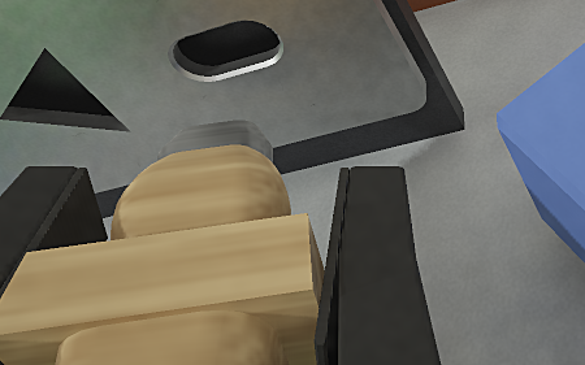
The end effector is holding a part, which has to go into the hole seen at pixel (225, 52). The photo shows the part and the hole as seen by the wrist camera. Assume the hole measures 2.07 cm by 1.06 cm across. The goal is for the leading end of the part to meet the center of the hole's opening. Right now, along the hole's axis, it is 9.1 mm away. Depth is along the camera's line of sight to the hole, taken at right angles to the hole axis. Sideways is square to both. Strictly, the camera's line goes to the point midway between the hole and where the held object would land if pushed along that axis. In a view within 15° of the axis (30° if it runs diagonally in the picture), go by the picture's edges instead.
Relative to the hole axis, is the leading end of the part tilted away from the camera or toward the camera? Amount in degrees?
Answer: 5° away

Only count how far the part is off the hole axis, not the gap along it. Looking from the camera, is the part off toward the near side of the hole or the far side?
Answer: Far side

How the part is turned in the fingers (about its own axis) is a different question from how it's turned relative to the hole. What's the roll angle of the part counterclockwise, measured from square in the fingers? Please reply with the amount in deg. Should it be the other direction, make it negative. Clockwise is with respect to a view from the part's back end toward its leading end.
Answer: +4

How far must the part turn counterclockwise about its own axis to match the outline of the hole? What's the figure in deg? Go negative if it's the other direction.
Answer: +17
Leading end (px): (219, 136)
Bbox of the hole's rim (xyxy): [171, 23, 279, 79]
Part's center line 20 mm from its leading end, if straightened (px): (189, 239)
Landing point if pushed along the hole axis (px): (230, 98)
